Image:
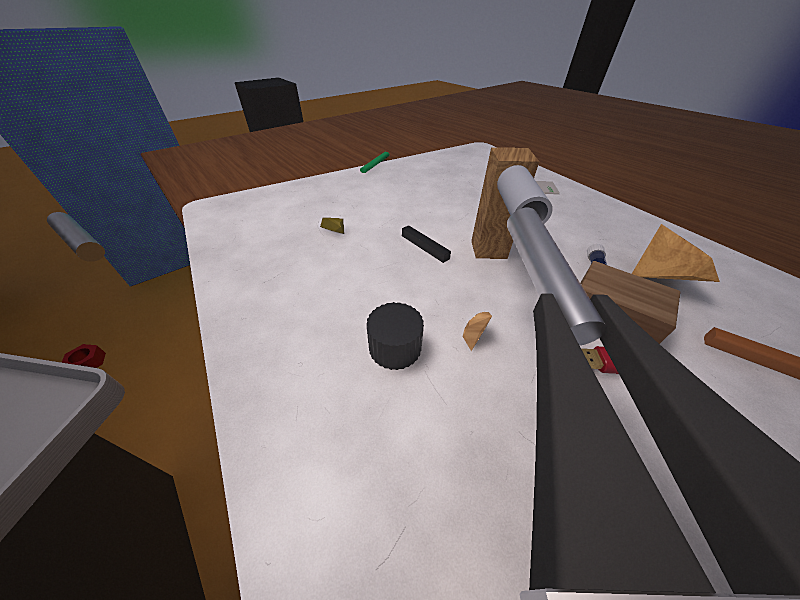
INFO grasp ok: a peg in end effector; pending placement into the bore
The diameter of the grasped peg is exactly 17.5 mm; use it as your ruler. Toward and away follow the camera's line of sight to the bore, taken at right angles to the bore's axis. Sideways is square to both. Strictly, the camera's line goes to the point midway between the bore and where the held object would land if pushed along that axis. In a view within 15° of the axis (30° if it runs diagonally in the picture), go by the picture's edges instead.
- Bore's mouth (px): (532, 214)
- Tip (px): (522, 221)
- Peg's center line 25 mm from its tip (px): (536, 247)
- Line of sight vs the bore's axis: 36°
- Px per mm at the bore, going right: 1.8
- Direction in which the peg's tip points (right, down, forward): [-0.04, -0.75, 0.66]
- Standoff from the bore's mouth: 10.6 mm
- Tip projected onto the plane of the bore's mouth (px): (517, 211)
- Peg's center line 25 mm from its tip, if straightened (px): (534, 245)

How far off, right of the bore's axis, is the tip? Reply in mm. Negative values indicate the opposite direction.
-6.6

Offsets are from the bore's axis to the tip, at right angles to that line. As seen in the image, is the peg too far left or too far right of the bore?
Too far left

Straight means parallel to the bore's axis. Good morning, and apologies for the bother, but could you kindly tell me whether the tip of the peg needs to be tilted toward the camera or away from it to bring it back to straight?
Away

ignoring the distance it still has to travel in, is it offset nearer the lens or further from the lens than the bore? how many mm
nearer the lens, 7.2 mm

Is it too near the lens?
Yes
